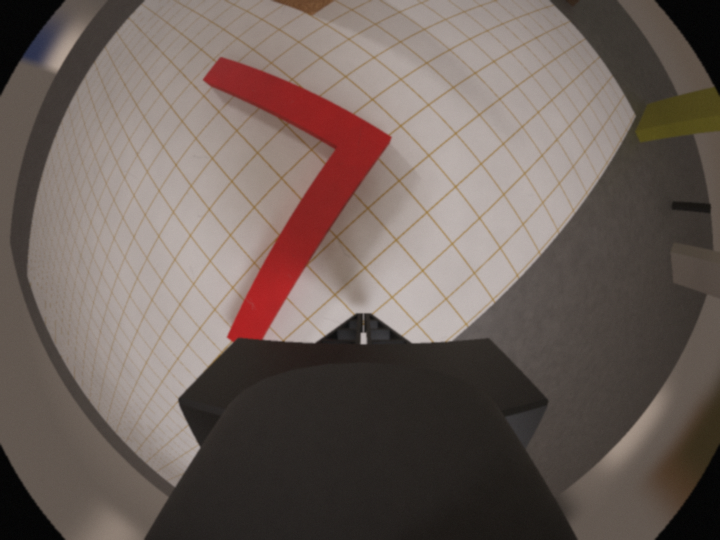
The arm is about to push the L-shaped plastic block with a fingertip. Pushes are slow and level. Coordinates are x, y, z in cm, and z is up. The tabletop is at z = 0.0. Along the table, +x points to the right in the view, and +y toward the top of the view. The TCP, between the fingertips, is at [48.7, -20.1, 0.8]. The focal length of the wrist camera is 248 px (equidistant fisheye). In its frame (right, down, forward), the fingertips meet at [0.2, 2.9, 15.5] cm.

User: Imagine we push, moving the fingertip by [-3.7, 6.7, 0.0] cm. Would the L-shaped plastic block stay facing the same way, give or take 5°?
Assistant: Yes
